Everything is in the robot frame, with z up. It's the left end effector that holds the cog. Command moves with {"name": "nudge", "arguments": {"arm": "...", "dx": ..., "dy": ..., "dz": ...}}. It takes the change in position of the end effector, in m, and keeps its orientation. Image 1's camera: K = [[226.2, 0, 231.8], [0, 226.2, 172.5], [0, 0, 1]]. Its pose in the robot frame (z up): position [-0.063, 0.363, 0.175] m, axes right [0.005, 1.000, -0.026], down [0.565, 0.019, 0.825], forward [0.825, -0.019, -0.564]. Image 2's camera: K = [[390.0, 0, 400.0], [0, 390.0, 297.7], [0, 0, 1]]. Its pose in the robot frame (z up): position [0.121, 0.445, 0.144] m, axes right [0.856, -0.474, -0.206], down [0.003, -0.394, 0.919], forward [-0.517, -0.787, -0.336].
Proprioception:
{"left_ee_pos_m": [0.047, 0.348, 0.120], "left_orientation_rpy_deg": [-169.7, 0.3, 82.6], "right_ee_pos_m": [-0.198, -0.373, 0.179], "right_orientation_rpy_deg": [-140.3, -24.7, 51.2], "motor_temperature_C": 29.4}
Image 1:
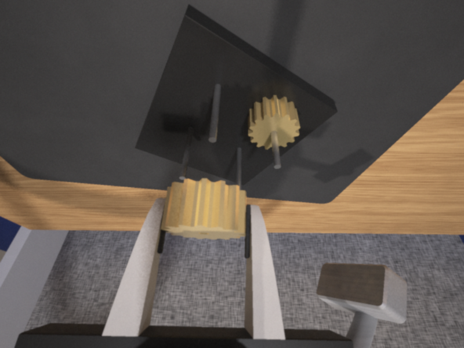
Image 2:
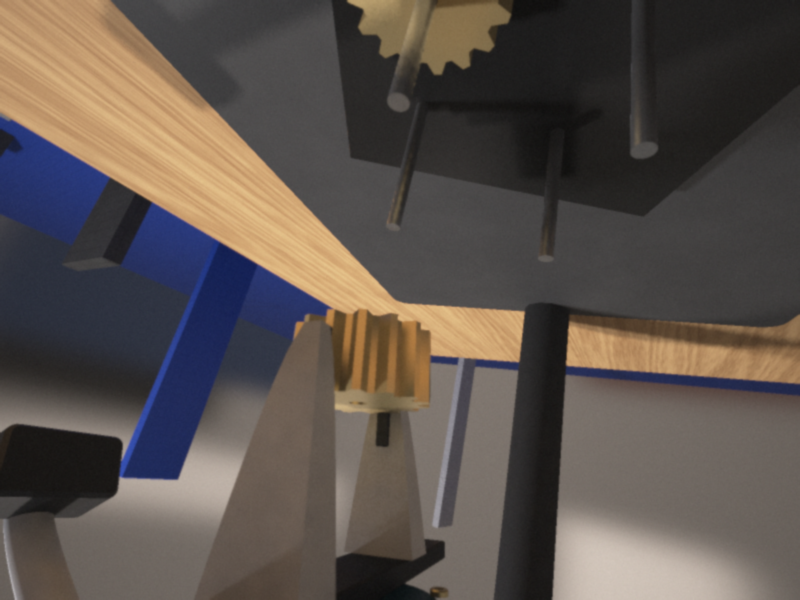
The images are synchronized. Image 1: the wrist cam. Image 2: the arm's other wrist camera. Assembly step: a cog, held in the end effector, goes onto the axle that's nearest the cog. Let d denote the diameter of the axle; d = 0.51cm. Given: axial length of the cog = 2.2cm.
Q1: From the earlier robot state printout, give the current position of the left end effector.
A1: [0.047, 0.348, 0.120]
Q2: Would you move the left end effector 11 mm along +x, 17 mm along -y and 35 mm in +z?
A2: {"name": "nudge", "arguments": {"arm": "left", "dx": 0.011, "dy": -0.017, "dz": 0.035}}
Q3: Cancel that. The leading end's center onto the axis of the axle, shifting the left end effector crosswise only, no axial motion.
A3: {"name": "nudge", "arguments": {"arm": "left", "dx": 0.001, "dy": 0.000, "dz": 0.000}}
